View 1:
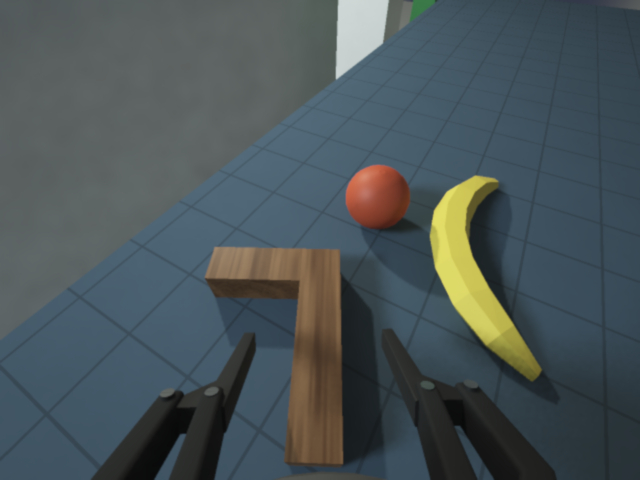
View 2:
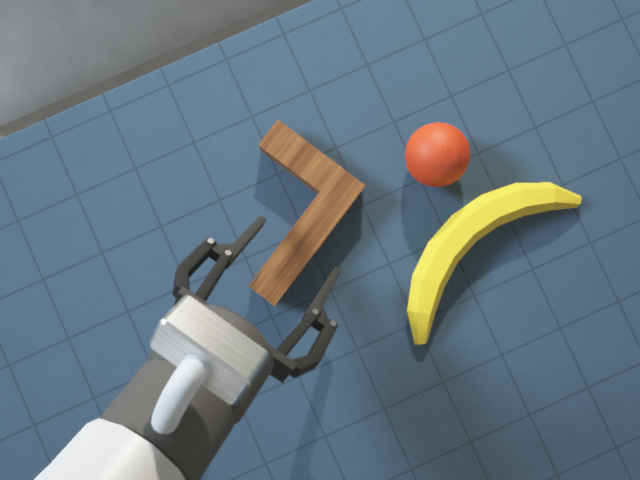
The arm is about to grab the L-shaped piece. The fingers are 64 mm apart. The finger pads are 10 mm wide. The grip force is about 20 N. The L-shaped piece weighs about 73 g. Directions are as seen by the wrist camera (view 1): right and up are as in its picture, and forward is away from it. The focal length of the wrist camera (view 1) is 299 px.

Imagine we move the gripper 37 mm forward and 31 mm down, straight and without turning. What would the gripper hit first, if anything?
The table

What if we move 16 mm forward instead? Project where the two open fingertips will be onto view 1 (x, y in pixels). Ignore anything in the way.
(262, 331) and (376, 328)

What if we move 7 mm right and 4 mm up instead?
(270, 334) and (396, 330)

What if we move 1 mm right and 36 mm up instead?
(256, 269) and (382, 266)

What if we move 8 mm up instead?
(255, 324) and (381, 321)

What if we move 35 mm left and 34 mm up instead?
(187, 273) and (313, 270)

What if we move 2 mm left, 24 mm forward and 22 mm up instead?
(260, 289) and (369, 286)

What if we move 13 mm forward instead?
(260, 333) and (376, 330)
